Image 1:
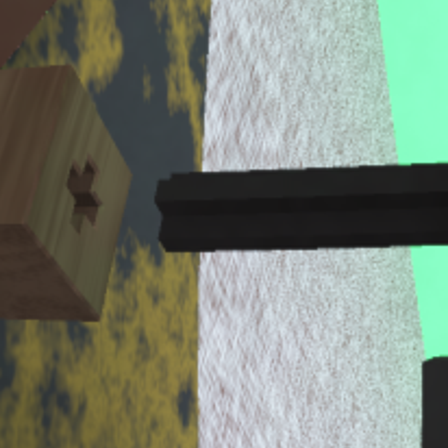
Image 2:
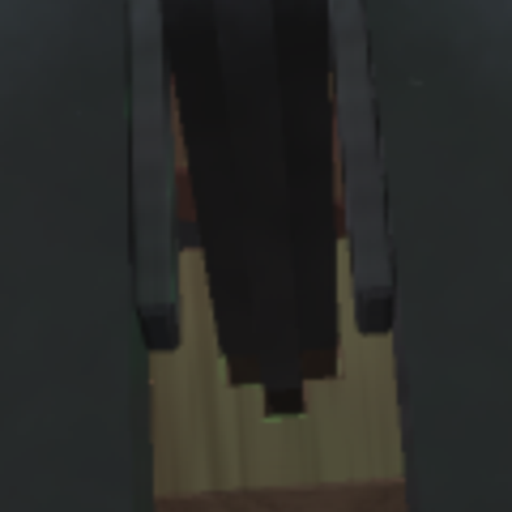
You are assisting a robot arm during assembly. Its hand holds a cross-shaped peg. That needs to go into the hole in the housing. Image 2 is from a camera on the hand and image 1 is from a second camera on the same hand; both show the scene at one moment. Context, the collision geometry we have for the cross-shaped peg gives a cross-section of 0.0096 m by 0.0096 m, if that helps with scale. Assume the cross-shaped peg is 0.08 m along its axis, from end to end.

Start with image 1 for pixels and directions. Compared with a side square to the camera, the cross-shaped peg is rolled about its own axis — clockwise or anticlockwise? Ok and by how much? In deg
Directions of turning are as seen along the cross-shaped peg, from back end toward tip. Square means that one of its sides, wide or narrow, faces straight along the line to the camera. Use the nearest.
clockwise, 34 degrees
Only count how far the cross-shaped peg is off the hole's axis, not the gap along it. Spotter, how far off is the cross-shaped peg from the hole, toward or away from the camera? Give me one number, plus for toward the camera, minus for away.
+1.5 mm
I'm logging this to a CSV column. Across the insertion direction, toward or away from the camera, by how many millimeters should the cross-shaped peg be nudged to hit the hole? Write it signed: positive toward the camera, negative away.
-1.5
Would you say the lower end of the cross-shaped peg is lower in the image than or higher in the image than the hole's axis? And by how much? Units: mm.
lower, 2.3 mm
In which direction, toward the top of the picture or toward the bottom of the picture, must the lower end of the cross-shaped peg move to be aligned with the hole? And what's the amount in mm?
up, 2.3 mm
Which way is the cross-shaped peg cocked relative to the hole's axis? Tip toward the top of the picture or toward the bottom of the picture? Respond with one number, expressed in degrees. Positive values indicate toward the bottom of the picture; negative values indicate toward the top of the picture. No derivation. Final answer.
0
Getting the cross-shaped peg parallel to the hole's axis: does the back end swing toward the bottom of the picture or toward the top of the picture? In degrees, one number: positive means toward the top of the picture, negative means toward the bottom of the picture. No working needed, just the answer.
0
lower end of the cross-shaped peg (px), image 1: (168, 212)
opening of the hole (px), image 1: (85, 195)
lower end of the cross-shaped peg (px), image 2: (278, 335)
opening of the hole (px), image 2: (281, 362)
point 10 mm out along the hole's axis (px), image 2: (277, 315)
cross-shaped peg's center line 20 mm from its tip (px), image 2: (267, 222)
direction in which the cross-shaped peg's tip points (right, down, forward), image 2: [0.14, 0.62, 0.77]
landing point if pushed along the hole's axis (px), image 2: (283, 391)
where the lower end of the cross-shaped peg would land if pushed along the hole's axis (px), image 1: (81, 214)
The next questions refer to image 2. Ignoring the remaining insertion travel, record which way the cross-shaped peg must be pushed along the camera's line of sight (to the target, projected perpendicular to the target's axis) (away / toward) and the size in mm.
Away, 2.8 mm
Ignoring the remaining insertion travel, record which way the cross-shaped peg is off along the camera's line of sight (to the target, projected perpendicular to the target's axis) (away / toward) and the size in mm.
Toward, 2.8 mm
